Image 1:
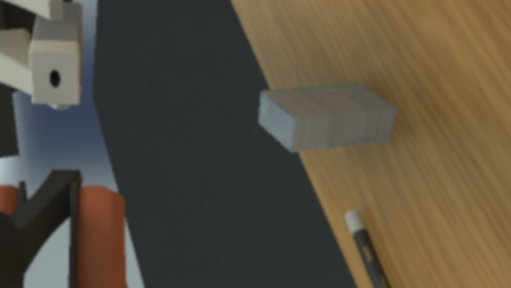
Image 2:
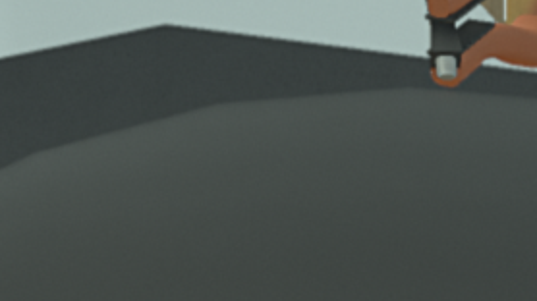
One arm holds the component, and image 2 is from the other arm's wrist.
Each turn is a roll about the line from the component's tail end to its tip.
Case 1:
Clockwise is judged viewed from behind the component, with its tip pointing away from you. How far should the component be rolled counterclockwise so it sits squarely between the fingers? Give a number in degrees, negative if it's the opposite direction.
-4.4

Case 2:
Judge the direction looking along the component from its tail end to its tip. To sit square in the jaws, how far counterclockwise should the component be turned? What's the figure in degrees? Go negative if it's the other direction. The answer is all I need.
-4.4

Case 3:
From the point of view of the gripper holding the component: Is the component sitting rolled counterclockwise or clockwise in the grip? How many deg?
4.4 degrees counterclockwise
